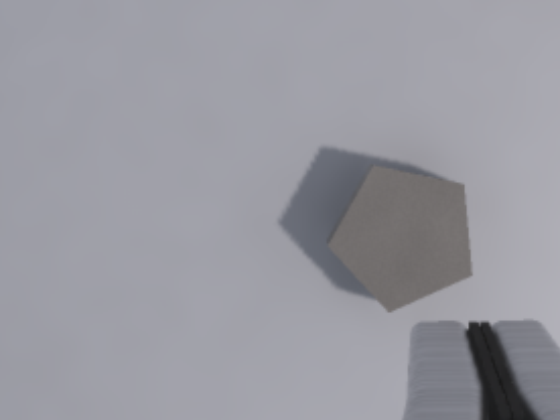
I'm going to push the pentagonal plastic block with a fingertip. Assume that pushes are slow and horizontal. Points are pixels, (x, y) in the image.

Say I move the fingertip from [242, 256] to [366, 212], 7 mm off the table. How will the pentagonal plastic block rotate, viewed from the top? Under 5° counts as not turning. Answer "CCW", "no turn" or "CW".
CW
